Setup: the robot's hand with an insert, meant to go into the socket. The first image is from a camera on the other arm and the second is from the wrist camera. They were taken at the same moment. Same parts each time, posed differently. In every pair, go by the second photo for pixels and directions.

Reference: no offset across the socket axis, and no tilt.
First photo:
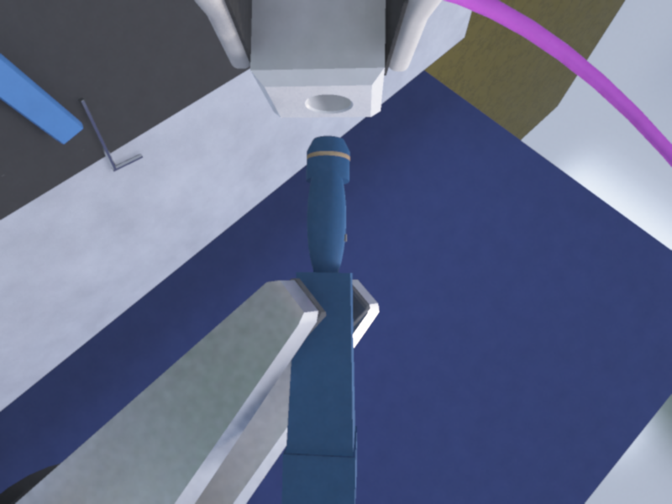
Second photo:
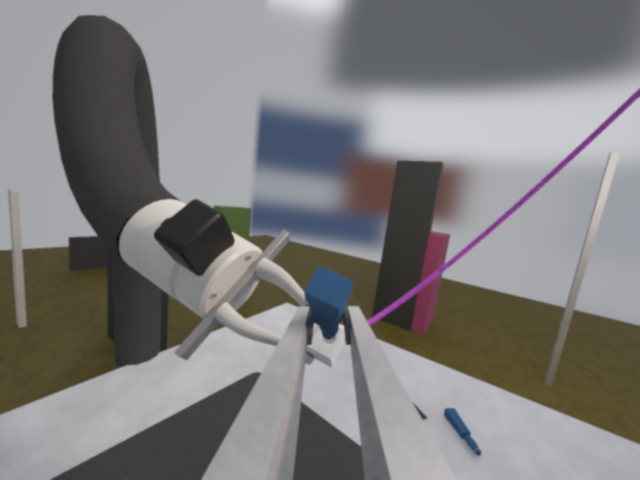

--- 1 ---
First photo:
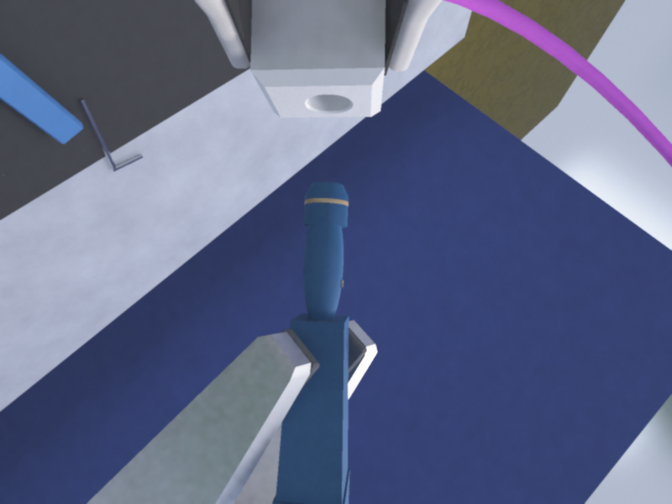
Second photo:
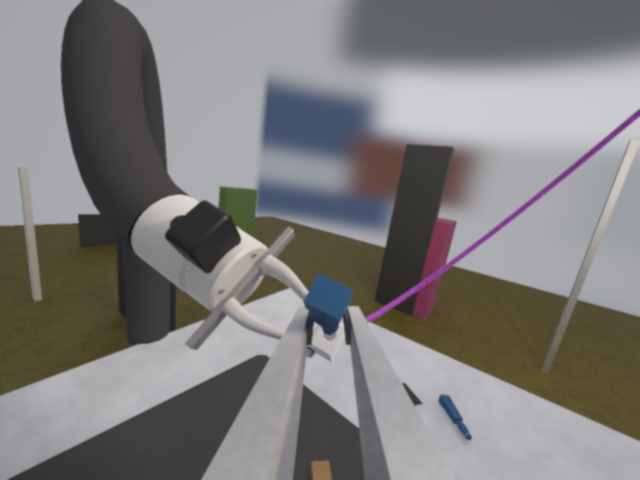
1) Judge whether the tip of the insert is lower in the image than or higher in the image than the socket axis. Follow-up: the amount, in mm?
0.0 mm
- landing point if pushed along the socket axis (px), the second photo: (329, 333)

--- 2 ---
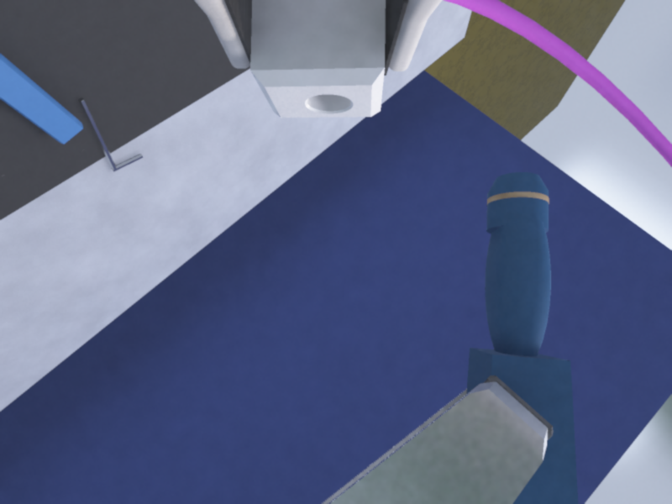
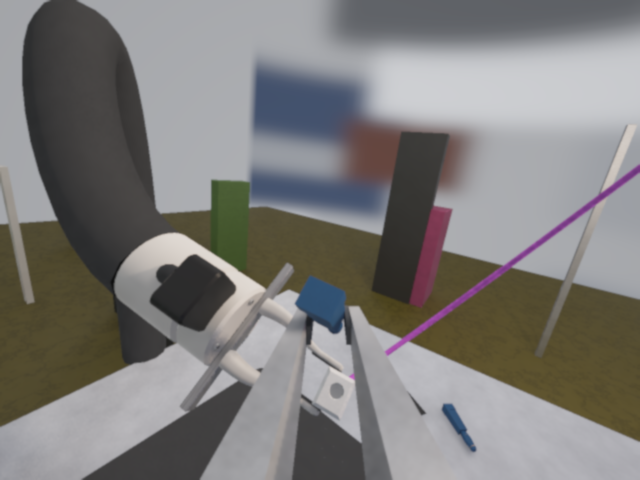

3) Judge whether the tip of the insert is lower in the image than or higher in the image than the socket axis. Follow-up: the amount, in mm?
higher, 34.9 mm
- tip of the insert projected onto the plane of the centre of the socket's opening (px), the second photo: (334, 332)

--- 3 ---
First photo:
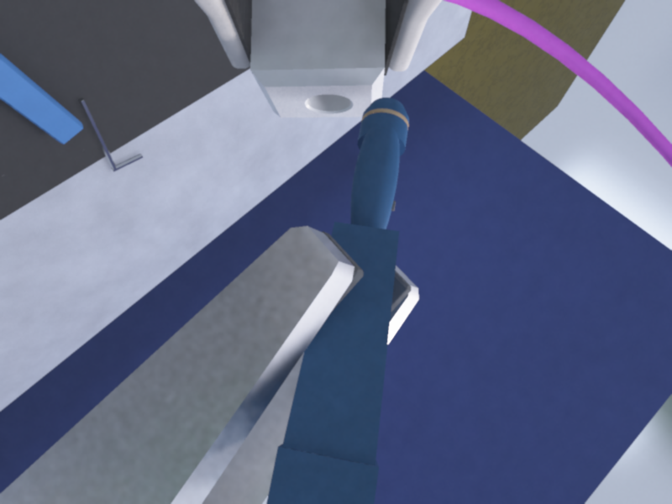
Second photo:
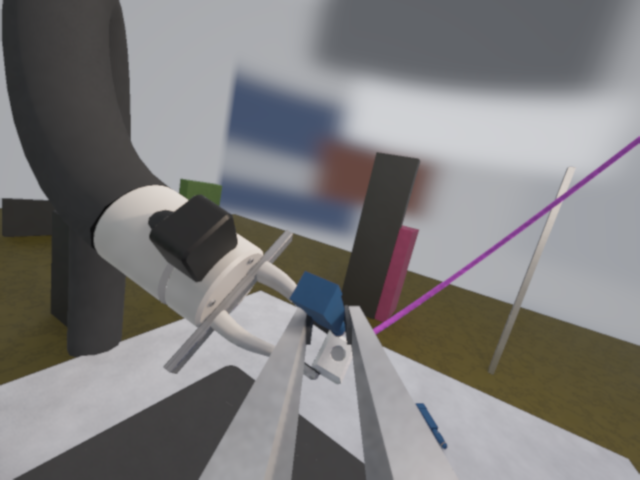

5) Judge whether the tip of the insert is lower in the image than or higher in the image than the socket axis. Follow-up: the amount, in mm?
higher, 12.6 mm
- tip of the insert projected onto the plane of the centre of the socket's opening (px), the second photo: (338, 331)
